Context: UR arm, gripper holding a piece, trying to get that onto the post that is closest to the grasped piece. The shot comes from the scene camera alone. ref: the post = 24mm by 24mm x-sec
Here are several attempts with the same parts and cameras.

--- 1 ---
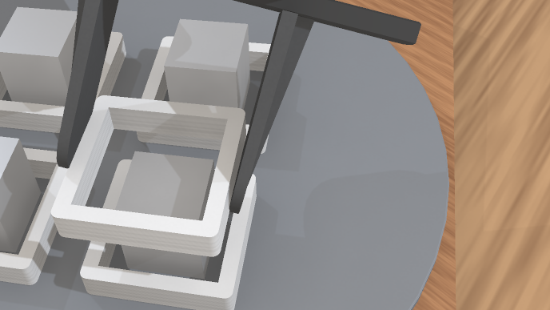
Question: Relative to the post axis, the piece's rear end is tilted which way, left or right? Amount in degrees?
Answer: 0°

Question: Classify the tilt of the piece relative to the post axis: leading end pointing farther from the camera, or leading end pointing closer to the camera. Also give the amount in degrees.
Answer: 0°

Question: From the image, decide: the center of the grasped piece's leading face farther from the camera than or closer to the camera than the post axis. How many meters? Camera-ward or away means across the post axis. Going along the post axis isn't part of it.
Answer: farther, 0.0025 m

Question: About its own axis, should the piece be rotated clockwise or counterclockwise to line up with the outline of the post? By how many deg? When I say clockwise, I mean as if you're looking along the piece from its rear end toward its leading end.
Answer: 0°

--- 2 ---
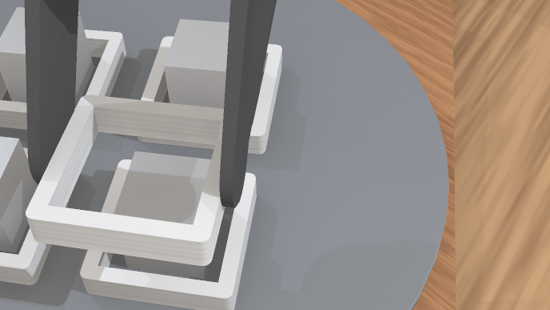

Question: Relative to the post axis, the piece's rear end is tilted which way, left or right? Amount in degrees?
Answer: right, 2°

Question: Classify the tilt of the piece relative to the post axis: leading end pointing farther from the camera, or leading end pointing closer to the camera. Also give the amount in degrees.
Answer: closer, 4°

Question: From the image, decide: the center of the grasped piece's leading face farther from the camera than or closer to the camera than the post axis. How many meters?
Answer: closer, 0.0089 m

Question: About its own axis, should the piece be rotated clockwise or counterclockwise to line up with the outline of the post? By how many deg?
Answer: 0°

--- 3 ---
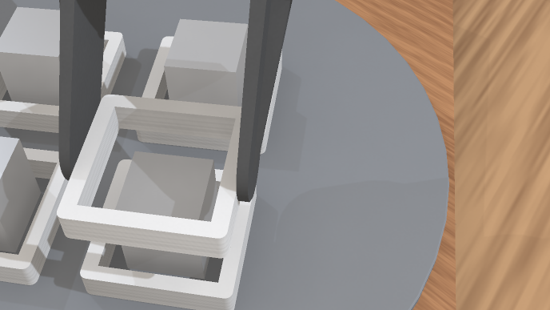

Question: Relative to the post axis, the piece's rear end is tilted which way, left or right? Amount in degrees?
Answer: 0°

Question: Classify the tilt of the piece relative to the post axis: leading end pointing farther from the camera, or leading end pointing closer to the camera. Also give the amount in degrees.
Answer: 0°

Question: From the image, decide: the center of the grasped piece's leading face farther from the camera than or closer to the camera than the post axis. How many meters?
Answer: 0.0000 m

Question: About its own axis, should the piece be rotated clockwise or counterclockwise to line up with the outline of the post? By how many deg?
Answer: 0°

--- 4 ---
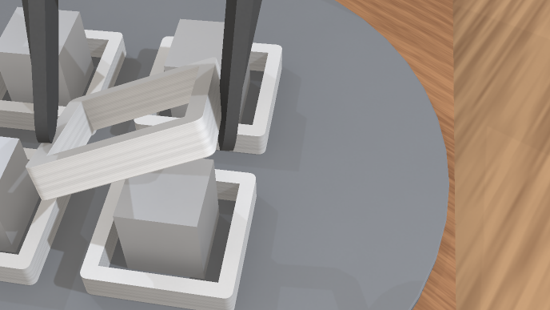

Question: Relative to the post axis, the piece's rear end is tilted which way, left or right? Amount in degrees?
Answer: left, 10°

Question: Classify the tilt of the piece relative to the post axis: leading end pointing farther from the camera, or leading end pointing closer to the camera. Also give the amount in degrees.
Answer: closer, 27°

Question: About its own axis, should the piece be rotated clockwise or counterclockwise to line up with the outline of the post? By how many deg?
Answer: clockwise, 11°

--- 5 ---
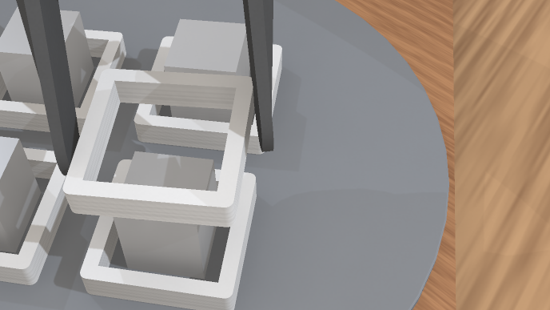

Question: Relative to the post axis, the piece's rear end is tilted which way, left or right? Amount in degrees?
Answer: left, 1°

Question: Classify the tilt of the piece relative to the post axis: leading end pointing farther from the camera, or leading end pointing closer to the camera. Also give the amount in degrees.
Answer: farther, 2°

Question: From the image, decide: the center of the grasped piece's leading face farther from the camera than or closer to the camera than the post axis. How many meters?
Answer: farther, 0.0063 m

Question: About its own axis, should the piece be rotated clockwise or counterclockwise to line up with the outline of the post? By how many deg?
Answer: clockwise, 2°

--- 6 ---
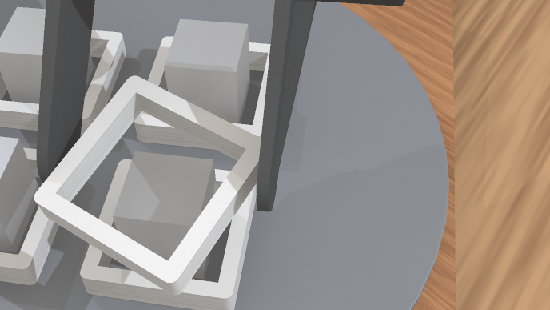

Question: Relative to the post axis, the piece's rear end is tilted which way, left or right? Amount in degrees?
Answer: left, 4°

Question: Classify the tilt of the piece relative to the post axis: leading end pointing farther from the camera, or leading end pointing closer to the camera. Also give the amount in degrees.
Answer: farther, 10°

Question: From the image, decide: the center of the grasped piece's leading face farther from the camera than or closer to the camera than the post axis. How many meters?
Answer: closer, 0.0063 m

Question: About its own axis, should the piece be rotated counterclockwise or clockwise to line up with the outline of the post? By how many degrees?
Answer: counterclockwise, 23°

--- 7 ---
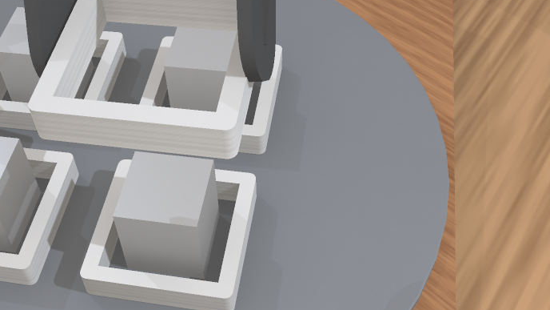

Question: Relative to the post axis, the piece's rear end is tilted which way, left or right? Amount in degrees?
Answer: 0°

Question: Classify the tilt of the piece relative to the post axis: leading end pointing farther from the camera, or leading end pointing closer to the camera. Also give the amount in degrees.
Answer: 0°

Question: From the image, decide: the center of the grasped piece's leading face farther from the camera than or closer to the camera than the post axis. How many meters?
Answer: closer, 0.0030 m

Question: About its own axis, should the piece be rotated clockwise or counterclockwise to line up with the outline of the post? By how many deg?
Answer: 0°

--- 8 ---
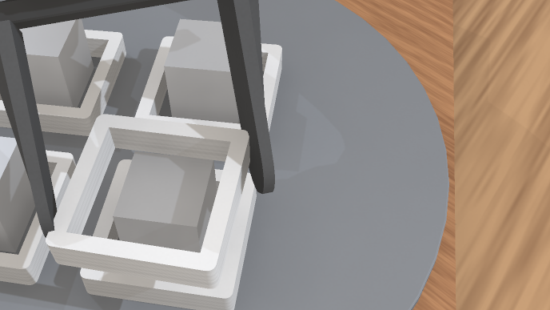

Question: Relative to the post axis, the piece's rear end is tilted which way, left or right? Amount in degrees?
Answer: left, 2°

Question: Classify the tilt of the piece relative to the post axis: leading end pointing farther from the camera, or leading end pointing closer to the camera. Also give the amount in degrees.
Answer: farther, 1°

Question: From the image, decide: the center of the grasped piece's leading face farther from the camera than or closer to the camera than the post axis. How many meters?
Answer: closer, 0.0069 m

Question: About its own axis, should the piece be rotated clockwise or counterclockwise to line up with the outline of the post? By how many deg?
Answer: counterclockwise, 2°
